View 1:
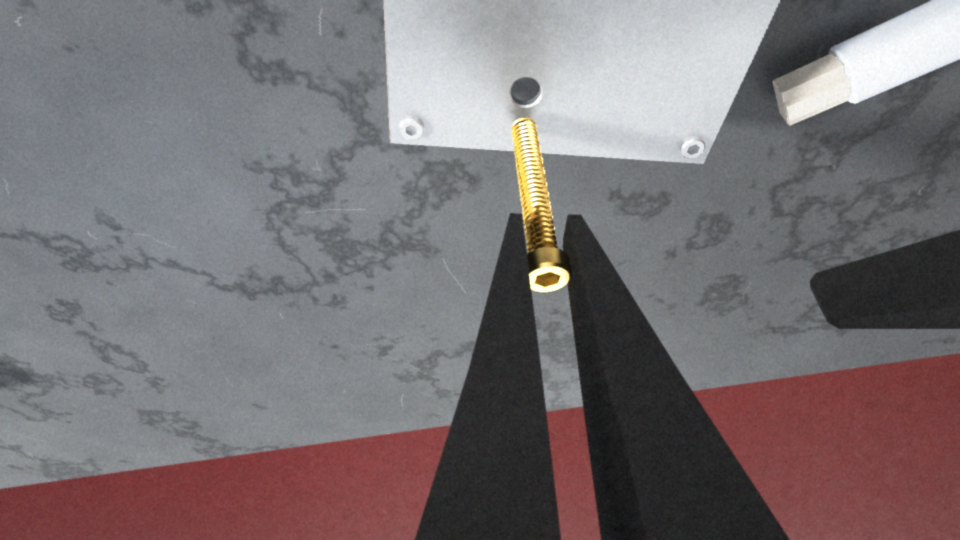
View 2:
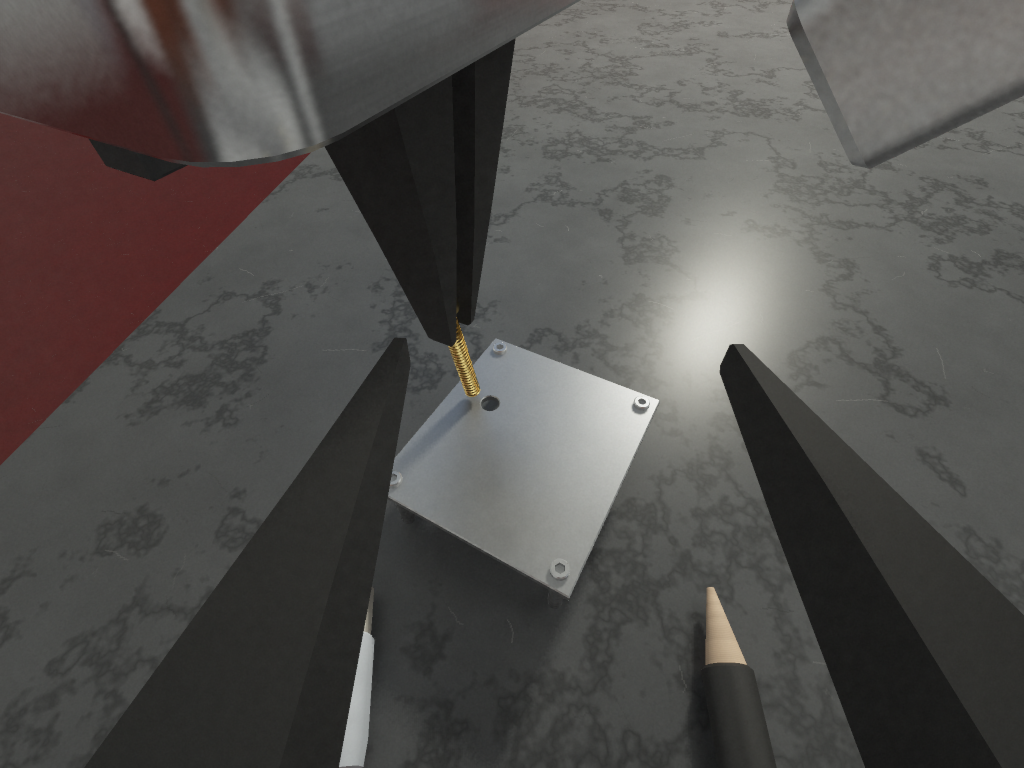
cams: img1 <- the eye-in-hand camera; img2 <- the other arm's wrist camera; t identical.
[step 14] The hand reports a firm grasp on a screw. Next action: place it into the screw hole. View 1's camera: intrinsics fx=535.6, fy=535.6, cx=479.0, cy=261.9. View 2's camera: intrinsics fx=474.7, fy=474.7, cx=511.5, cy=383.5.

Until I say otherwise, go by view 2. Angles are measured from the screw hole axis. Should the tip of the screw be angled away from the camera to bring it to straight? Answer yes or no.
yes
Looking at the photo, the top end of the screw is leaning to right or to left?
left
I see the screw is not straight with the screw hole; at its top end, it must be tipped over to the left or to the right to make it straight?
It must be tipped to the right.
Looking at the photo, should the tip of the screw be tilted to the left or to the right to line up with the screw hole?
To the left.
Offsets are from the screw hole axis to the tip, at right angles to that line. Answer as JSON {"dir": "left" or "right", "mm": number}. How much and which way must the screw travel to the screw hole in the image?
{"dir": "right", "mm": 5.8}
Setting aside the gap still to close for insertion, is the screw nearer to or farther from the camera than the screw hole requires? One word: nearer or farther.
farther
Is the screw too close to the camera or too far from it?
Too far
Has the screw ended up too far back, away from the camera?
Yes
